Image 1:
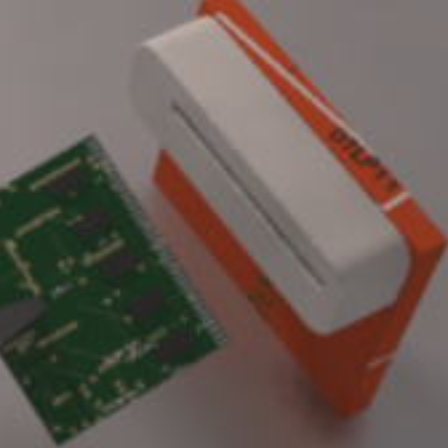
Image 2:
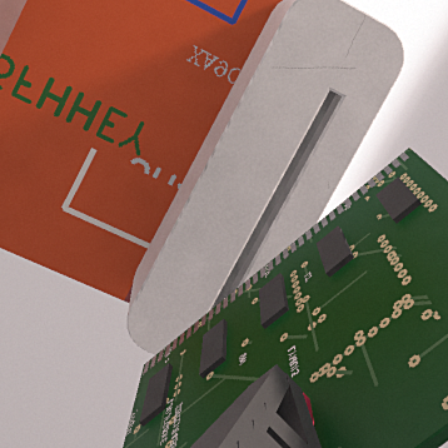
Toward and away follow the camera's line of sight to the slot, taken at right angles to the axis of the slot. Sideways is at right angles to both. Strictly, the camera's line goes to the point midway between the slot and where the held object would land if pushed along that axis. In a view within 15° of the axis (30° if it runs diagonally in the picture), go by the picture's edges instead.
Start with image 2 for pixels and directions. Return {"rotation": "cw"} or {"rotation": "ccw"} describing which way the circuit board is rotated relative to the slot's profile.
{"rotation": "cw"}
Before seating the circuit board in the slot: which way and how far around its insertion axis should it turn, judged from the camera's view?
counterclockwise 20.5°
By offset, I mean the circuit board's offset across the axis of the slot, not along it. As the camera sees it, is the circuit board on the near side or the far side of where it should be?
the near side
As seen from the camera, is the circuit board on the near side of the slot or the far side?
near
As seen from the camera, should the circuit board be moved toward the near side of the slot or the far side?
far
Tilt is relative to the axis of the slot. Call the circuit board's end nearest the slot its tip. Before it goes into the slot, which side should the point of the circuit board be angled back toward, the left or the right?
It should be angled back toward the left.
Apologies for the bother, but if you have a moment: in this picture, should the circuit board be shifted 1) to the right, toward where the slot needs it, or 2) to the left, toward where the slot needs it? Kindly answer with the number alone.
1
